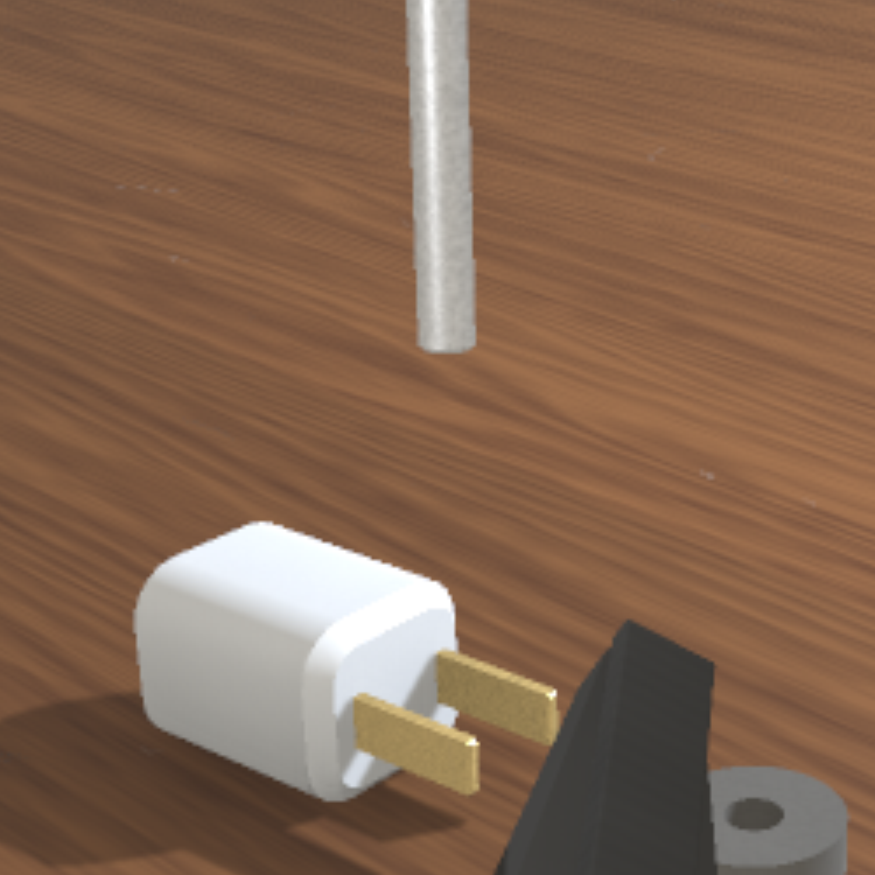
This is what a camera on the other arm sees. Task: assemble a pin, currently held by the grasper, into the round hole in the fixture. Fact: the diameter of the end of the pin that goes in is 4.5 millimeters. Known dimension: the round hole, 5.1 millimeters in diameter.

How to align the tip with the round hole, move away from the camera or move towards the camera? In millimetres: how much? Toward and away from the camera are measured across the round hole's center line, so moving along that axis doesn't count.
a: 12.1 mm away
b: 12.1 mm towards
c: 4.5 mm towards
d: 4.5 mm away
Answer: b
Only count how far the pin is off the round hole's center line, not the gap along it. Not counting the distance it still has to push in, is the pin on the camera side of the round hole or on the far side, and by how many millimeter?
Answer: On the far side, 12.1 mm.
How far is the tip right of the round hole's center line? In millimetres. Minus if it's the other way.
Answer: -24.2
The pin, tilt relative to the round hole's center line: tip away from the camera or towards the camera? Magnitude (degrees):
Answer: 5° towards
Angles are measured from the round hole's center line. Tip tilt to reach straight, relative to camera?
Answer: 5° away from the camera.
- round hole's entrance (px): (753, 814)
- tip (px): (447, 348)
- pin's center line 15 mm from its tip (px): (441, 161)
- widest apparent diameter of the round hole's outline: 61 px
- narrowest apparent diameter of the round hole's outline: 32 px
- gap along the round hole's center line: 36.9 mm
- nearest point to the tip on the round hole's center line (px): (760, 399)
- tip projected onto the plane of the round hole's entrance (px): (465, 749)
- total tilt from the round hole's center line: 5°
